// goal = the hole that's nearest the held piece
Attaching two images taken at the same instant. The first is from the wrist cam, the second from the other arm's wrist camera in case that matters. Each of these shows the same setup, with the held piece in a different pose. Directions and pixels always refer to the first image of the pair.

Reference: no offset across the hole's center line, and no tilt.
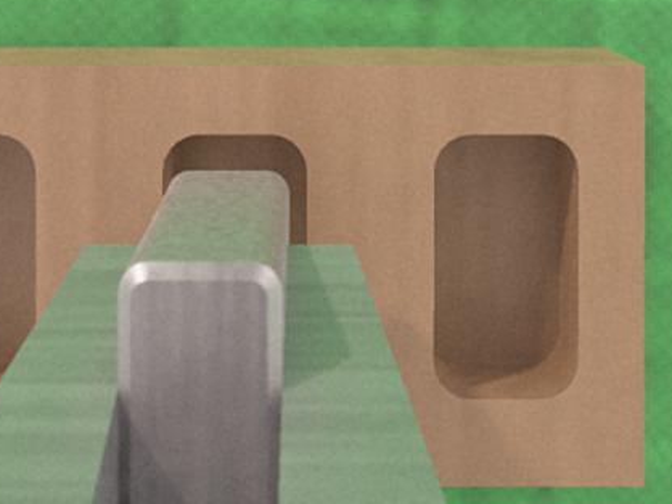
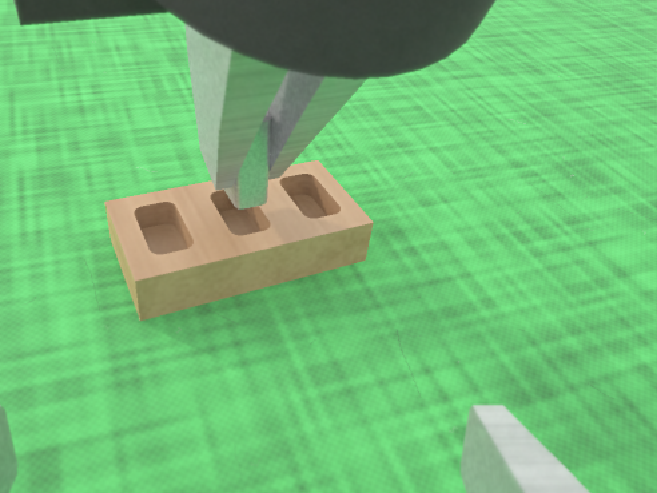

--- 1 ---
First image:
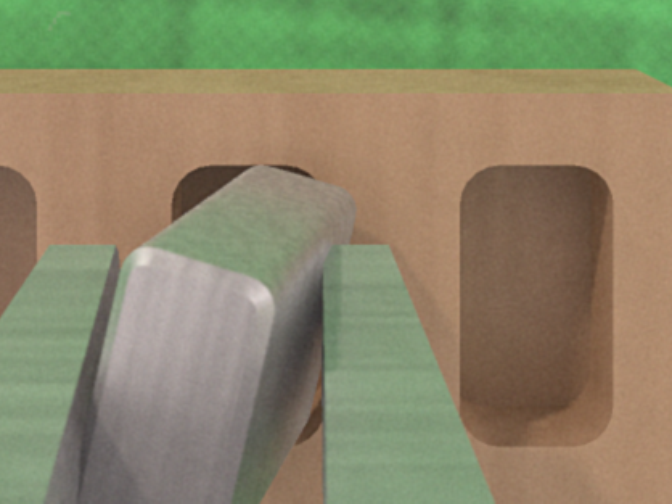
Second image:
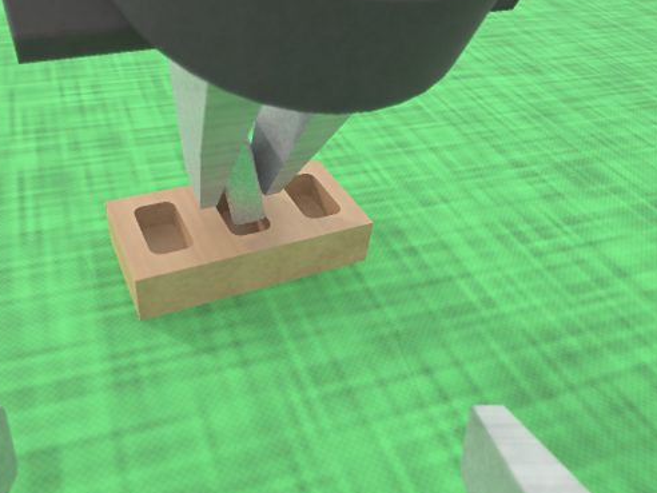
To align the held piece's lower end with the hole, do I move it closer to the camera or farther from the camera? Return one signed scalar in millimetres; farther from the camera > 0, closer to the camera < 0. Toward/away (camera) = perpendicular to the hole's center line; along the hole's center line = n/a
2

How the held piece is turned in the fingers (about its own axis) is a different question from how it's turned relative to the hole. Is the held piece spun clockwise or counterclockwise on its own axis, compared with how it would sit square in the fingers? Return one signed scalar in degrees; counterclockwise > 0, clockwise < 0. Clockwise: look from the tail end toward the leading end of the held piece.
-13

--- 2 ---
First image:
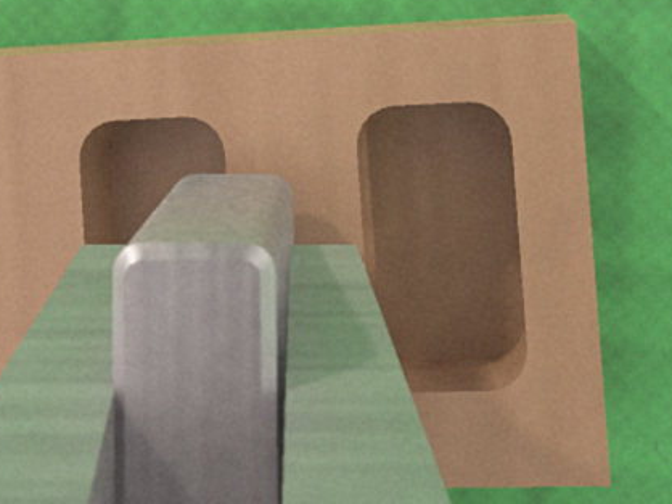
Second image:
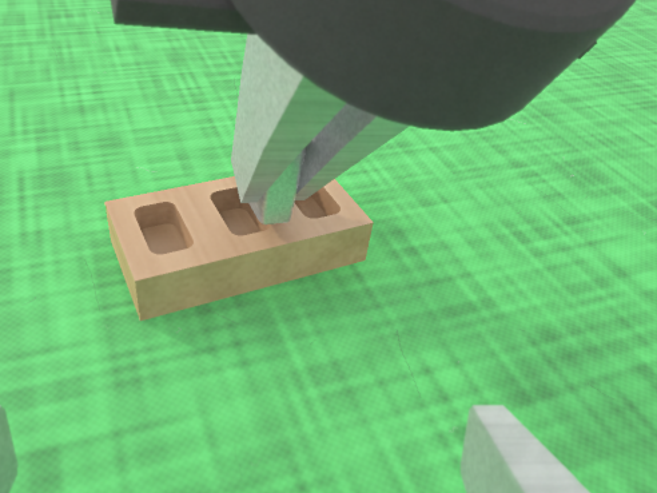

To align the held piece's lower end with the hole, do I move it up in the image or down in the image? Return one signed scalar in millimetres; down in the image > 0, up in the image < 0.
-3

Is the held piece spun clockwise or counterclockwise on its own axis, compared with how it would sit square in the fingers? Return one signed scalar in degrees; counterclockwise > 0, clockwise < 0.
0

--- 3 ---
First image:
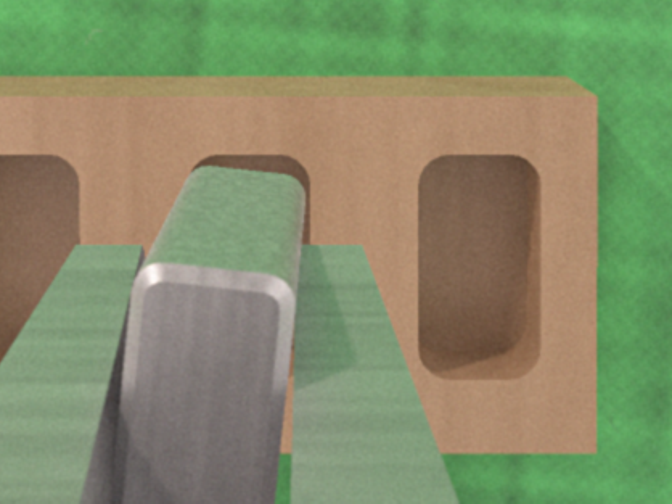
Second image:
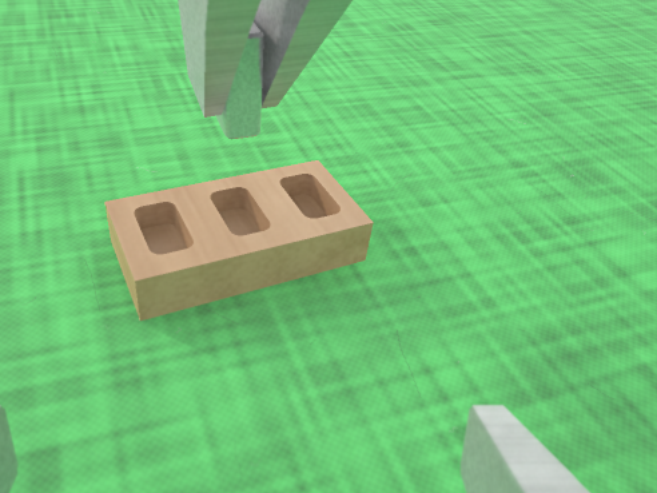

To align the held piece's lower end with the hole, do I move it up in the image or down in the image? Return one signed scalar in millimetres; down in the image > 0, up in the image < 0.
6

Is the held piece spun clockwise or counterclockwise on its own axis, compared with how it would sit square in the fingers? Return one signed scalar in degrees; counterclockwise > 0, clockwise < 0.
-6

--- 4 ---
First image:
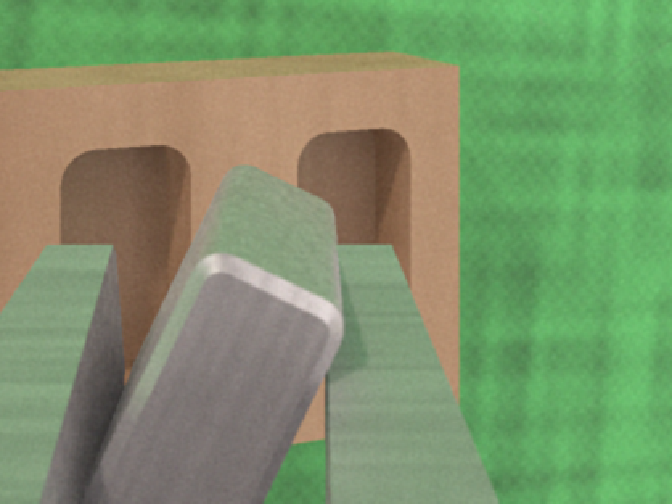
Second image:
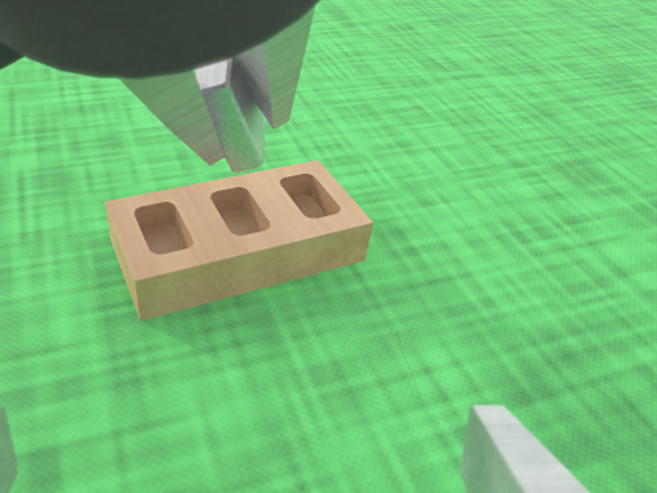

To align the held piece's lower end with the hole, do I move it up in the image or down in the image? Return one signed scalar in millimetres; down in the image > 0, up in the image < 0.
3

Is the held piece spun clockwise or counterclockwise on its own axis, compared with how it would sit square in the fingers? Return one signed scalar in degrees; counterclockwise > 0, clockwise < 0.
-26
